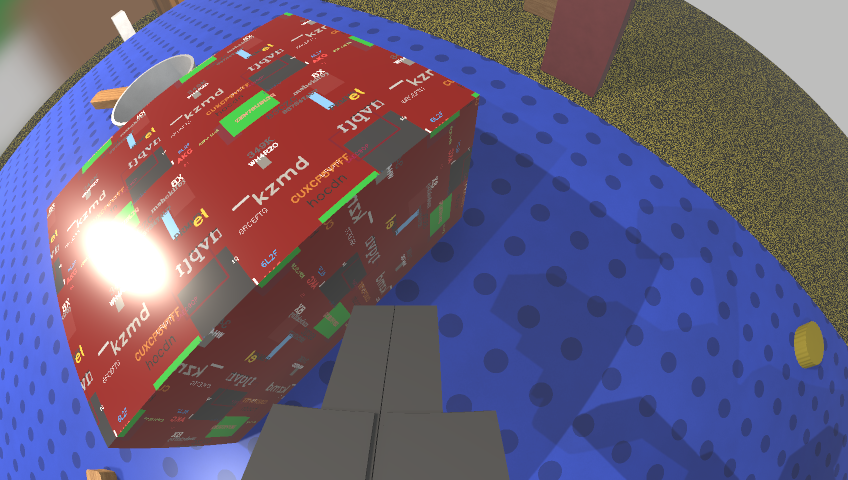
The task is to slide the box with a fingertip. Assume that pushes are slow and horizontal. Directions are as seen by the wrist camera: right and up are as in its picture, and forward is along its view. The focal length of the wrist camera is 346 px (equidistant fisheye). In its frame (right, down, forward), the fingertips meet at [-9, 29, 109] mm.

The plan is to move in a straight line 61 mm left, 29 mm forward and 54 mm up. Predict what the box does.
It slides, and turns counterclockwise by about 10° (seen from above).
